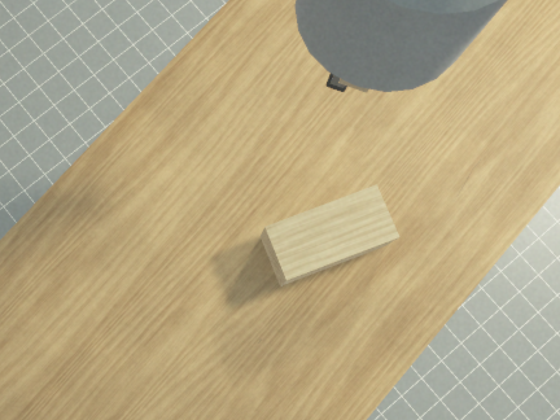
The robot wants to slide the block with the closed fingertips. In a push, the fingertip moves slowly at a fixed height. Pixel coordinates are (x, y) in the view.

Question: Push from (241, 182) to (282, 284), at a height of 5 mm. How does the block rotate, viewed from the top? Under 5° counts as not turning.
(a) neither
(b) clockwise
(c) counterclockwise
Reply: c
